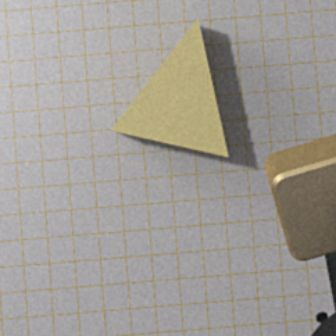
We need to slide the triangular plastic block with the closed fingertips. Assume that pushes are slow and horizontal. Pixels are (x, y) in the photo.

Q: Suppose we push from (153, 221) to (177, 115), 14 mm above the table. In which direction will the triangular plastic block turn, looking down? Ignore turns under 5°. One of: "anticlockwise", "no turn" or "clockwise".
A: no turn
